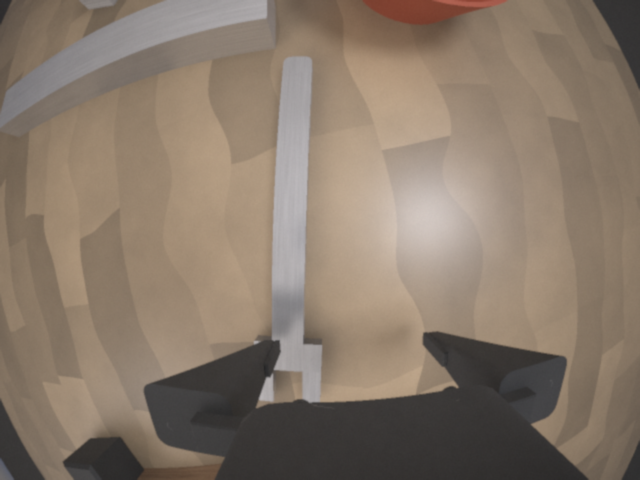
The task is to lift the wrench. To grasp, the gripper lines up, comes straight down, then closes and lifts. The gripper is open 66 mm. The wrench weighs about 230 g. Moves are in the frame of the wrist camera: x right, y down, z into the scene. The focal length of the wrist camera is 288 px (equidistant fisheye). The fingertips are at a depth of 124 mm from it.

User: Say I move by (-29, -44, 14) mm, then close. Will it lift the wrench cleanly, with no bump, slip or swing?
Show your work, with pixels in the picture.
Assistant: Open fingertips: (225, 249) and (358, 244)
Their height above the table: 5 mm
Way in: clear.
The fingers overlap it by 4 mm from their tips.
Width at the pads: 15 mm
Once gripped, the pads press on it head-on.
Weight: about 230 g
Center of mass: (290, 244), 1 mm horizontally from the middle of where it's gripped
The pads can hold that.
Answer: Yes
